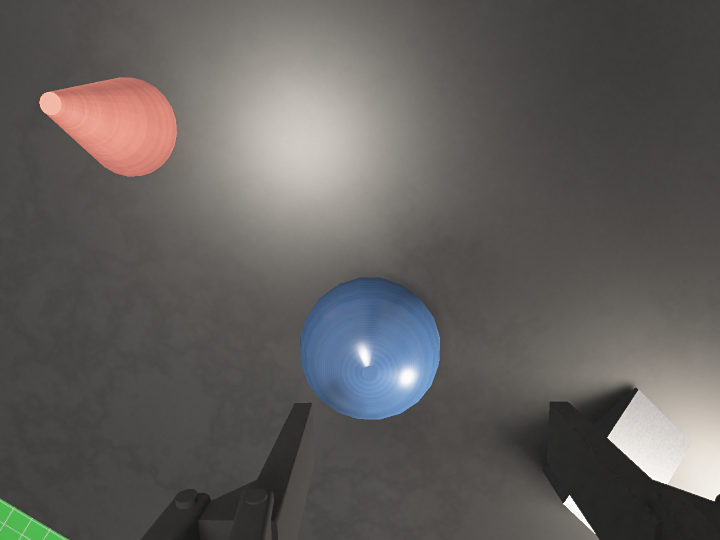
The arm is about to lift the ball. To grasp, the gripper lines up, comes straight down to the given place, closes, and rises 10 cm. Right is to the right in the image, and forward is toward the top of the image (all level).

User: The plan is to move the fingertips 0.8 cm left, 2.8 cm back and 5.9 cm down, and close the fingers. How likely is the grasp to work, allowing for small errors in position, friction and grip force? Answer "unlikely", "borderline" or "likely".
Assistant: unlikely

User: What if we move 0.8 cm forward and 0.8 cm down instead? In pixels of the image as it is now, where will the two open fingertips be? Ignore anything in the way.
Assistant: [315, 400] and [540, 399]

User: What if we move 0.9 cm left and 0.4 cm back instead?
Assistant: [287, 442] and [520, 442]
